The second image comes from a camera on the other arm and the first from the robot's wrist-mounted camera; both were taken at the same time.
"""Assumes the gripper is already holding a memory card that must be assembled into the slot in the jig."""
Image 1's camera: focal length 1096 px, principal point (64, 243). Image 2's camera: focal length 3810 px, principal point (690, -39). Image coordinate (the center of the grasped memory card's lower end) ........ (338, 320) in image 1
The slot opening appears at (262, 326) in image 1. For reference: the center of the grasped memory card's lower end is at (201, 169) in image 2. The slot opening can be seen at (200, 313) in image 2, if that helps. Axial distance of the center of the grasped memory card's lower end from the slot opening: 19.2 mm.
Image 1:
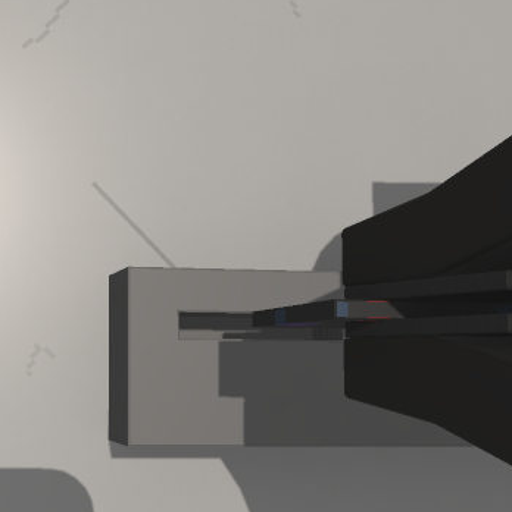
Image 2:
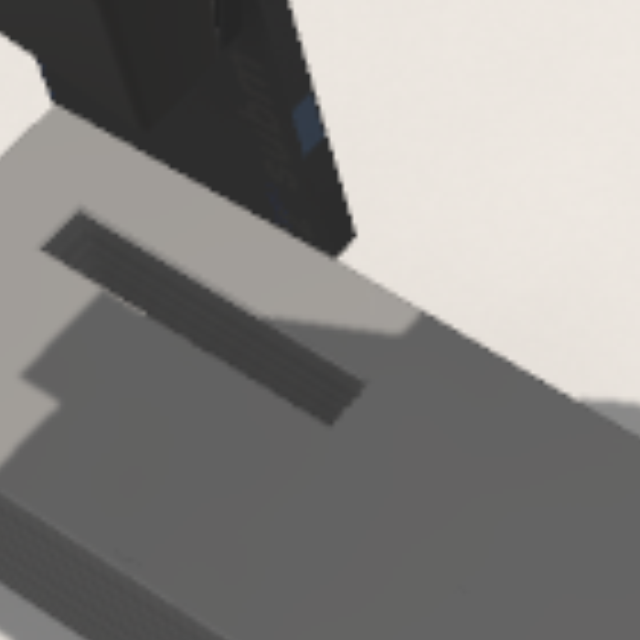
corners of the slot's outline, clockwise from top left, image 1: (179, 311), (343, 314), (343, 340), (179, 338)
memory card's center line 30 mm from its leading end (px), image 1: (436, 311)
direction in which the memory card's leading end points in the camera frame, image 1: [-0.10, 0.10, 0.99]
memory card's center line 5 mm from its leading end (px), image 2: (185, 120)
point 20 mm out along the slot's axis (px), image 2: (148, 132)
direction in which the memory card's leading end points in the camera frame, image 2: [0.11, 0.65, 0.75]
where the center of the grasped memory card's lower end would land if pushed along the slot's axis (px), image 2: (248, 341)
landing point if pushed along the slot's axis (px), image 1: (289, 326)
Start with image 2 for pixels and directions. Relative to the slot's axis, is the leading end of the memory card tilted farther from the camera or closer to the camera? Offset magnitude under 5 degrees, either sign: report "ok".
ok
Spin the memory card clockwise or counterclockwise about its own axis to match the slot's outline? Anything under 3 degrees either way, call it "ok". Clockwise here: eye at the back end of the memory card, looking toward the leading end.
ok
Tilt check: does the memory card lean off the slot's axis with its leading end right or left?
right
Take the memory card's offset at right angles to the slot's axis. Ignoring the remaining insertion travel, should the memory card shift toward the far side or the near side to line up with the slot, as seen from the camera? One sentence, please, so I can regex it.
It should shift toward the far side.
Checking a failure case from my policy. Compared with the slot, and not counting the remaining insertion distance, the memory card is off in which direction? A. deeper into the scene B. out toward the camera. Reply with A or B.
B
